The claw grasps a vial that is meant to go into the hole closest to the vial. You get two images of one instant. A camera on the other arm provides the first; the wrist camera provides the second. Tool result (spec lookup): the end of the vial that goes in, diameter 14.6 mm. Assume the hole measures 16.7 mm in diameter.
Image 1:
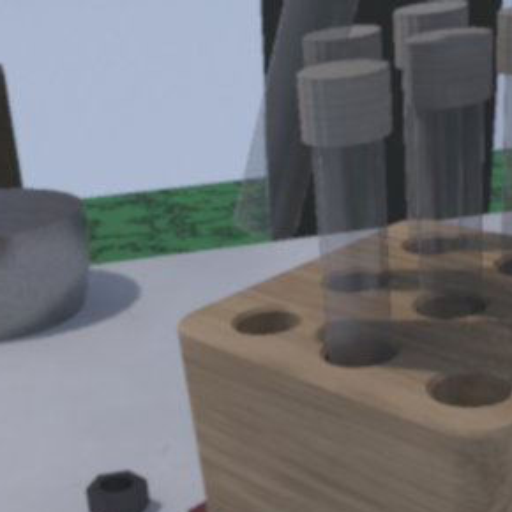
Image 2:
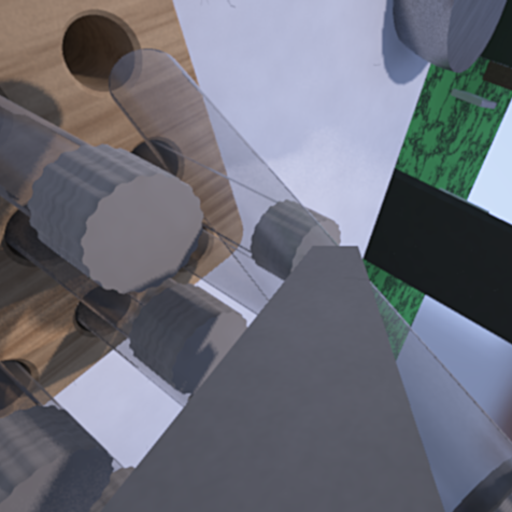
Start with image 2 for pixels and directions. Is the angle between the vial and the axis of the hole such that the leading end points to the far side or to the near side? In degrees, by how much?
1 deg to the far side
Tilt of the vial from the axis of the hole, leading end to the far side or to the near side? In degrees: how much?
1 deg to the far side
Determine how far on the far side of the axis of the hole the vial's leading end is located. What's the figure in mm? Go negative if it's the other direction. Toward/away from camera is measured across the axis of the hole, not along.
-5.9
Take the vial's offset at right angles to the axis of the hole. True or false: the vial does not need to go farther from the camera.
False
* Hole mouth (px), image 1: (268, 319)
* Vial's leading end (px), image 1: (263, 229)
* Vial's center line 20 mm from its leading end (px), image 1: (285, 142)
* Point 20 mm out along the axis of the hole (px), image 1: (259, 242)
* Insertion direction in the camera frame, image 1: [0.13, 0.83, 0.54]
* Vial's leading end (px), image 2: (145, 80)
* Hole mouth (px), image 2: (104, 55)
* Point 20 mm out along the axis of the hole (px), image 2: (158, 77)
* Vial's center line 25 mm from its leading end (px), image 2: (210, 159)
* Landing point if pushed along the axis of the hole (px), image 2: (75, 51)
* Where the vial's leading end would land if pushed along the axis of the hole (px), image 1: (274, 328)
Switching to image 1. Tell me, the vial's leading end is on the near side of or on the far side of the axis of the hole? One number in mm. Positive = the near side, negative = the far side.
5.9
